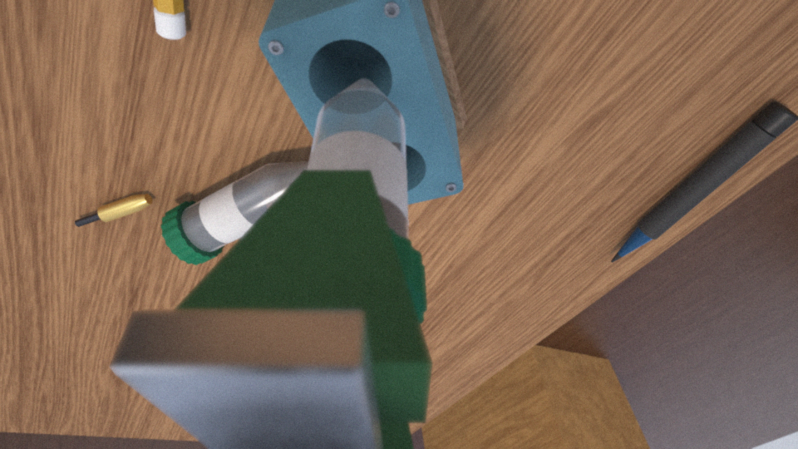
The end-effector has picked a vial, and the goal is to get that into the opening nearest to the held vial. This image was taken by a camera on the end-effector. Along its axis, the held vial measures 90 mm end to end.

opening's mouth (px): (350, 79)
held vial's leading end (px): (364, 87)
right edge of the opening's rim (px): (391, 85)
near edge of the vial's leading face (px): (365, 78)
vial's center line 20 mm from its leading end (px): (361, 121)
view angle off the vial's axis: 30.7 deg
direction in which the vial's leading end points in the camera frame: [-0.02, -0.74, 0.67]
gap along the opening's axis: 5.5 mm
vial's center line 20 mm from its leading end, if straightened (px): (361, 122)
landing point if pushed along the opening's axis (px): (365, 78)
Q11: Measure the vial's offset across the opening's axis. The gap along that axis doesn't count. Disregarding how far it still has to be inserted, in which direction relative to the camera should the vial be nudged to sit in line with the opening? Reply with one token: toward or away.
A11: away
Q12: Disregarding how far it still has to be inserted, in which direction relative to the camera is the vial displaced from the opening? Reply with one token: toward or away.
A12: toward
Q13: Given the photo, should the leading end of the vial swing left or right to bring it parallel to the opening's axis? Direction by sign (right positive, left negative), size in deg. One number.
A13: +0.4
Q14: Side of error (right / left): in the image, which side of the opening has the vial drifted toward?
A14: Right
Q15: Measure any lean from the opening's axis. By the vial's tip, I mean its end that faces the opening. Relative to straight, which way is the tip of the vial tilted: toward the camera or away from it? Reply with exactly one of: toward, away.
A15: away
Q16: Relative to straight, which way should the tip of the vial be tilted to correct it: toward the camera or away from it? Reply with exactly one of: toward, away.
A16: toward
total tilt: 2.1 deg
